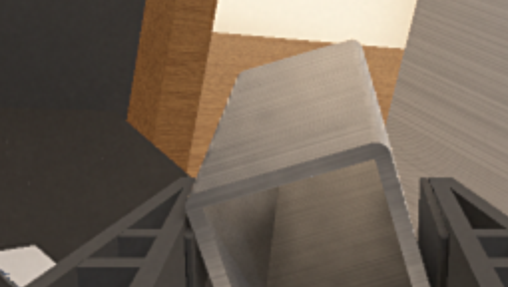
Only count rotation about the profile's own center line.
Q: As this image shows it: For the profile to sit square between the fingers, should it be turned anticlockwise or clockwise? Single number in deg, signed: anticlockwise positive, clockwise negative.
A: -16.7

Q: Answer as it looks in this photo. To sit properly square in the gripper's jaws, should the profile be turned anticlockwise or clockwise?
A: clockwise
